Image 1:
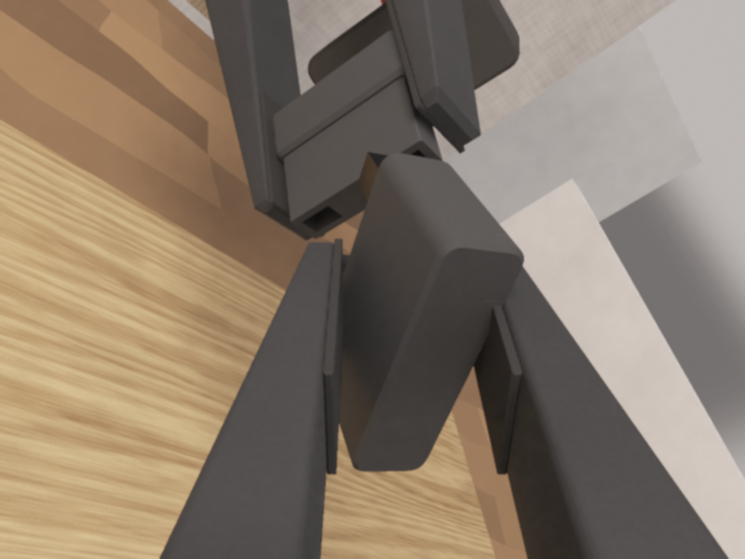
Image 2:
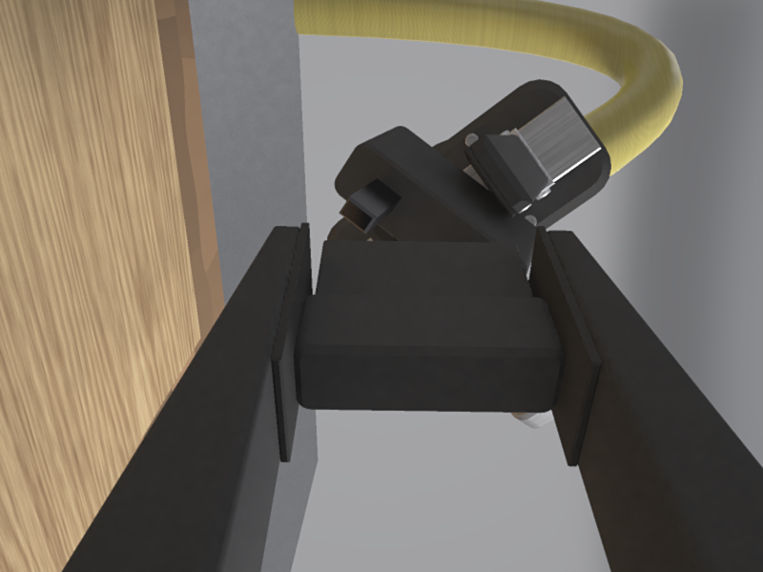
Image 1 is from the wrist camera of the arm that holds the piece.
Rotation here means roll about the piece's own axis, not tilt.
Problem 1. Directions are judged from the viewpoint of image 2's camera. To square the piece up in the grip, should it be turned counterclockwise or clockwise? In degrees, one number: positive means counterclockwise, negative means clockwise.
-17

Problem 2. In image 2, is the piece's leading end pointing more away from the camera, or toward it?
toward

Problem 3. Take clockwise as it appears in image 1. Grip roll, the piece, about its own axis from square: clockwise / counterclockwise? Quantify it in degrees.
clockwise, 17°
